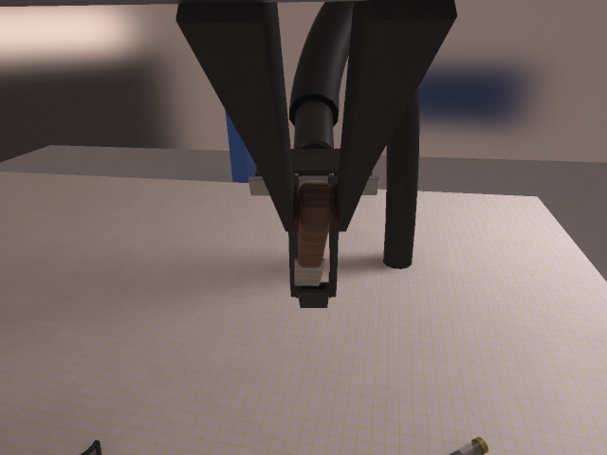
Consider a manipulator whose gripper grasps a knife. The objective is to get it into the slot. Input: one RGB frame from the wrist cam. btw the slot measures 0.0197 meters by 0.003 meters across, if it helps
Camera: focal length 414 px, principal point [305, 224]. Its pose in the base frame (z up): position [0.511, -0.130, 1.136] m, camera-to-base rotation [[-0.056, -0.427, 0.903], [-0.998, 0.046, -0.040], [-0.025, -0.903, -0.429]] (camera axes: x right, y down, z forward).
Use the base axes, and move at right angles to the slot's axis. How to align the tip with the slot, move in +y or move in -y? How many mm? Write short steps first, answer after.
Move right ≈ 4.8 mm, along [-0.07, -1.00, -0.01]
Move down in the image ≈ -1.2 mm, along [-0.74, 0.06, -0.67]
y: 4.8 × -1.0 + -1.2 × 0.06 = -4.9 mm
Answer: -y, 4.9 mm

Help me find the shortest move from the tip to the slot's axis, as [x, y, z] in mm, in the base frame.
[0.5, -4.8, 0.8]

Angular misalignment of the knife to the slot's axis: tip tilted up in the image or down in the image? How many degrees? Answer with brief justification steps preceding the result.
Tip at [306, 285]
50 mm back along its center line: [309, 265]
If it were straight, that would be at [305, 266]
The difference has a component of 0.3 px up in the image
At about 1.52 px/mm, that's 0.3 / 1.52 = 0.2 mm
Its tail end leans asin(0.2 / 50) = 0° that way
Answer: 0°

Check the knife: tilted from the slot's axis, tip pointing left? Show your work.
Tip at [306, 285]
50 mm back along its center line: [309, 265]
If it were straight, that would be at [305, 266]
The difference has a component of 3.8 px right
At about 1.58 px/mm, that's 3.8 / 1.58 = 2.4 mm
Its tail end leans asin(2.4 / 50) = 3° that way, so its tip points left
Answer: yes

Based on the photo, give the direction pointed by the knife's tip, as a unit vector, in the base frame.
[0.67, 0.01, -0.74]

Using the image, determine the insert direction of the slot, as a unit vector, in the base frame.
[0.67, -0.04, -0.74]

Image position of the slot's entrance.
[313, 287]

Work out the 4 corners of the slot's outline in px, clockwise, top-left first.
[300, 285], [326, 285], [326, 288], [300, 288]

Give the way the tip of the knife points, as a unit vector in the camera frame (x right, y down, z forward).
[-0.02, 0.39, 0.92]

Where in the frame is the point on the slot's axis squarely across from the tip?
[313, 283]

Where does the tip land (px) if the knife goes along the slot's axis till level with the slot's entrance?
[307, 288]
